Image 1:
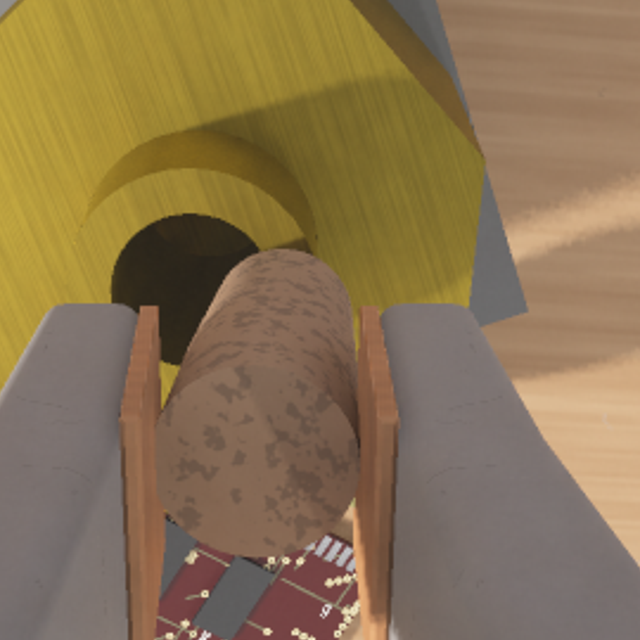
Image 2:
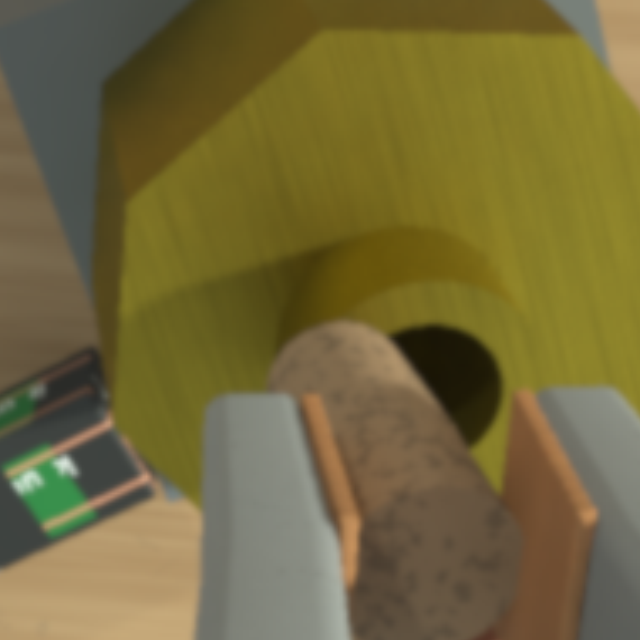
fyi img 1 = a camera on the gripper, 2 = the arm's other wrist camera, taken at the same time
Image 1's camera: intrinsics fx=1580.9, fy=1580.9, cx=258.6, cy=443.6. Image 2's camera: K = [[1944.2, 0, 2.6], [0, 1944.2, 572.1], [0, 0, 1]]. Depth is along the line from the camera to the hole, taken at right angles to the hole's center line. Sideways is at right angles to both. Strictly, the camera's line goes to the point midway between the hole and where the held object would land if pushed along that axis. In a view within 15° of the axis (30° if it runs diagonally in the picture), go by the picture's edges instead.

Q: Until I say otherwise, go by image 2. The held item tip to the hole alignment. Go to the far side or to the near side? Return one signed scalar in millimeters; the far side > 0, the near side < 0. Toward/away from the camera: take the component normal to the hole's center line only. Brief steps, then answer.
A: Image 2: tip at (334, 384), hole at (422, 398)
Image 1: tip at (283, 314), hole at (192, 292)
Let g be the gap along the axis, d the offset away from image 2's camera, and s the offset to the right in image 2
s ≈ -6.7 mm
In image 2 it looks -4.5 mm out along the axis: 0.48 g + 0.88 d + 0.03 s = -4.5
In image 1 it looks 0.5 mm out along the axis: 0.34 g - 0.77 d + 0.54 s = 0.5
Solving: g = 0.5 mm, d = -5.1 mm
Final answer: 5.1
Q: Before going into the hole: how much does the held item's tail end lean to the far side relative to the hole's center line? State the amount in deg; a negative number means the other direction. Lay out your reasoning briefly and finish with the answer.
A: Tip at (334, 384)
30 mm back along its center line: (421, 558)
If it were straight, that would be at (399, 552)
The difference has a component of 13.9 px to the far side
At about 10.94 px/mm, that's 13.9 / 10.94 = 1.3 mm
Its tail end leans asin(1.3 / 30) = 2° that way, so its tip points to the near side
Final answer: 2
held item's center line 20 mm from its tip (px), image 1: (266, 399)
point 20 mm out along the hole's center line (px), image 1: (176, 378)
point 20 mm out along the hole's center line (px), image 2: (472, 504)
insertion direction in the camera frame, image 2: [-0.02, -0.51, 0.86]
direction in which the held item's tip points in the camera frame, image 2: [-0.08, -0.53, 0.85]
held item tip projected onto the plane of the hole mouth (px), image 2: (333, 382)
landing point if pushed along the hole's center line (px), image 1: (283, 312)
